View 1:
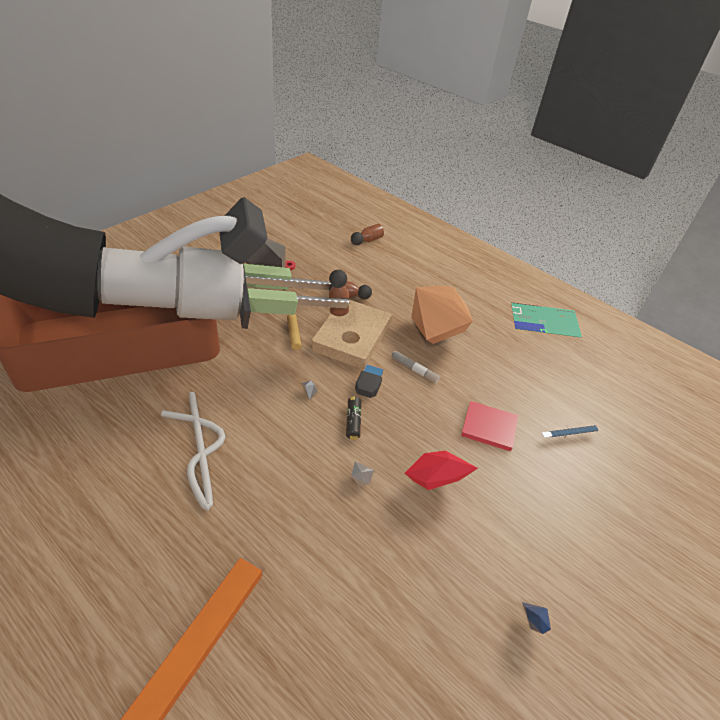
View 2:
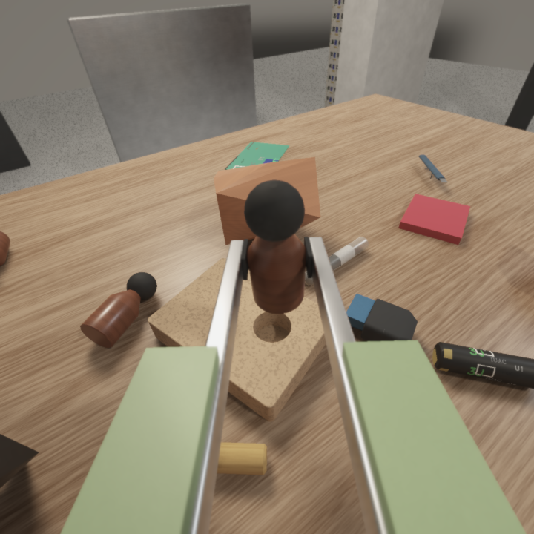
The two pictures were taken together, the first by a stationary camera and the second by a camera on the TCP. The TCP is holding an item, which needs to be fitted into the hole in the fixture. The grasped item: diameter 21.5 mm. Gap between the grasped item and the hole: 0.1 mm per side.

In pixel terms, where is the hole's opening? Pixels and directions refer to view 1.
(350, 337)

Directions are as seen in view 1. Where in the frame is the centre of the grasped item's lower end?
(339, 310)

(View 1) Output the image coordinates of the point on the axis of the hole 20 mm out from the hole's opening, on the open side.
(351, 324)

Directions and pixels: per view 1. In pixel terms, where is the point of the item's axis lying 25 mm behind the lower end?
(338, 292)

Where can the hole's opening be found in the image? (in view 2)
(272, 325)

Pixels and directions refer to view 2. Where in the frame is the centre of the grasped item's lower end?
(278, 293)

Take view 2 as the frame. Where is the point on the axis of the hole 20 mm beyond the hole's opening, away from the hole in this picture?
(271, 302)

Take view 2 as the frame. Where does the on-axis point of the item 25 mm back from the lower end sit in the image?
(276, 250)

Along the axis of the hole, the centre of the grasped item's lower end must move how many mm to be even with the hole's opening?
45.6 mm

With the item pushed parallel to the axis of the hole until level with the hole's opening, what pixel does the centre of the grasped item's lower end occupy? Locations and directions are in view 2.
(279, 352)

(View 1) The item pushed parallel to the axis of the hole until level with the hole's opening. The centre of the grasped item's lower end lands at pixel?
(337, 340)

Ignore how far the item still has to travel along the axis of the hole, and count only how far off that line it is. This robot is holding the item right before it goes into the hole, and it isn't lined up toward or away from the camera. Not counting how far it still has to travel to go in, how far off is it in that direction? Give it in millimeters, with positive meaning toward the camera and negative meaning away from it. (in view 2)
+17.0 mm

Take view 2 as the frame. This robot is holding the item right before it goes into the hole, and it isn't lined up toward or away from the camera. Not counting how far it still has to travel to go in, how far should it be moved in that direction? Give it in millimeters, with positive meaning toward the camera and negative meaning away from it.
-17.0 mm

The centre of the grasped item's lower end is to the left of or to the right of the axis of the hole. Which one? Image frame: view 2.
Right

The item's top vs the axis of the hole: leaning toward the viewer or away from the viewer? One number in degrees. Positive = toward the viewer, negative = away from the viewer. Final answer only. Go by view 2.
4.8

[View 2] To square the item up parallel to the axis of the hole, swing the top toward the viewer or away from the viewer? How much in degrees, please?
4.8 degrees away

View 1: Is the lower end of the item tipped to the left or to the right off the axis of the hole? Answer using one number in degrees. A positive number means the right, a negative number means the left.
5.0

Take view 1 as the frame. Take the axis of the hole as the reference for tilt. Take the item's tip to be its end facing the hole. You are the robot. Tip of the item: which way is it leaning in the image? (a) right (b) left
a
